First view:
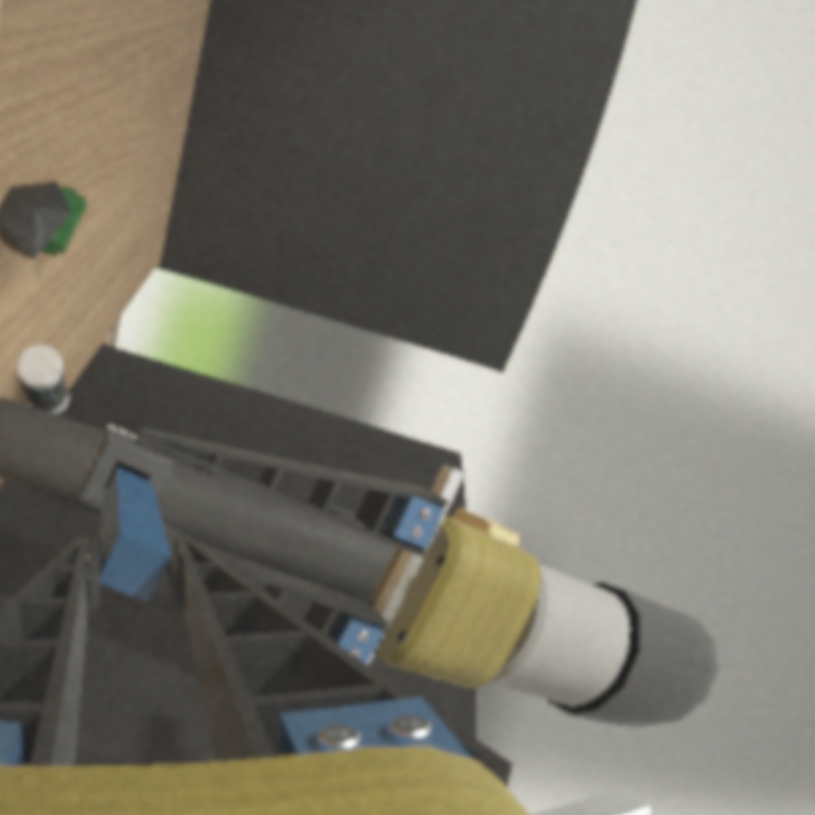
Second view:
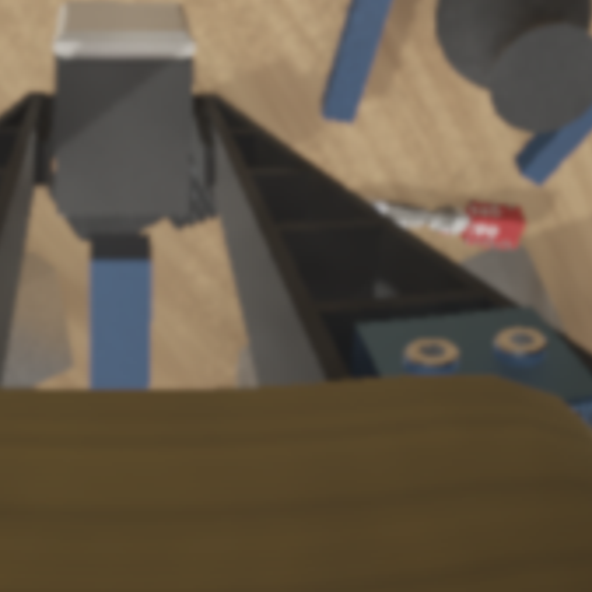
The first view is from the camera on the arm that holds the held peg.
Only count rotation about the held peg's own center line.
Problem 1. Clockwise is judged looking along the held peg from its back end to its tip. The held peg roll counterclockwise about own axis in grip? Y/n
no
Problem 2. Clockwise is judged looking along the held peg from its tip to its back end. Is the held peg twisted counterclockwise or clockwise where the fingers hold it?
counterclockwise
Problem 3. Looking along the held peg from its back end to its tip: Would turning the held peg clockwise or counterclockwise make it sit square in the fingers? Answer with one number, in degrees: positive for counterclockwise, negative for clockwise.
+25.4
